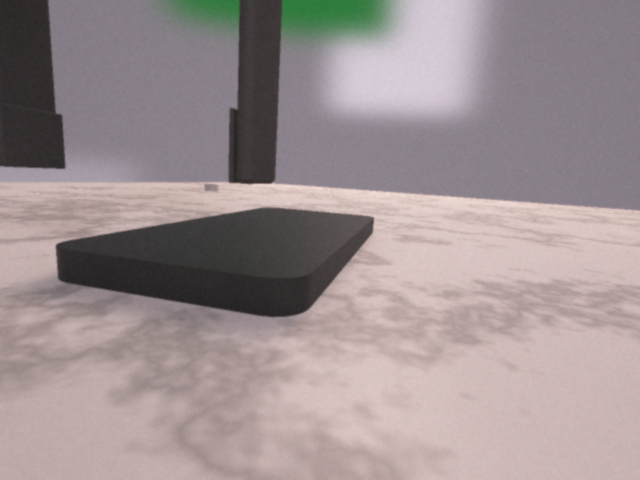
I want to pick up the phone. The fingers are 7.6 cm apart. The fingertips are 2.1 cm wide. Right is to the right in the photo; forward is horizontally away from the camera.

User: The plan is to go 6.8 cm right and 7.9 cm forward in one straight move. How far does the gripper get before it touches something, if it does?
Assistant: All the way
